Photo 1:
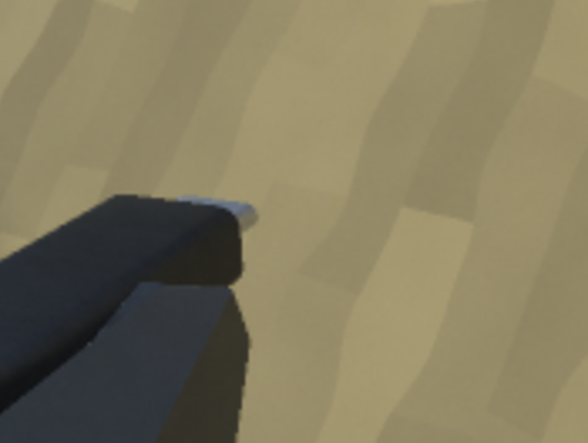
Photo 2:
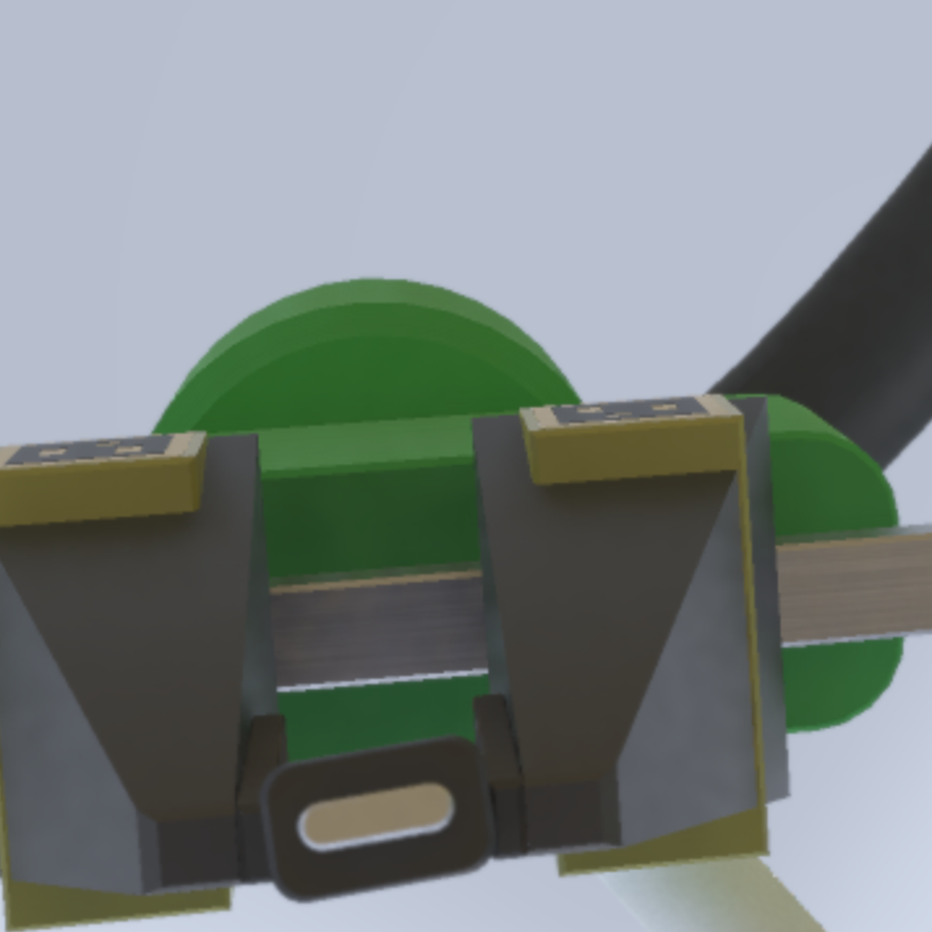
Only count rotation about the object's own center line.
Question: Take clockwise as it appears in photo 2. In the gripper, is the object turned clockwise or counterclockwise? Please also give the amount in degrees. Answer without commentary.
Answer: 5 deg counterclockwise
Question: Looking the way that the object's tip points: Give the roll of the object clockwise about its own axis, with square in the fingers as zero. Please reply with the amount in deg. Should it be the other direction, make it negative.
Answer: 5
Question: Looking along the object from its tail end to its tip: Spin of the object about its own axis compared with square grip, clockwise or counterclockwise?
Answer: Clockwise
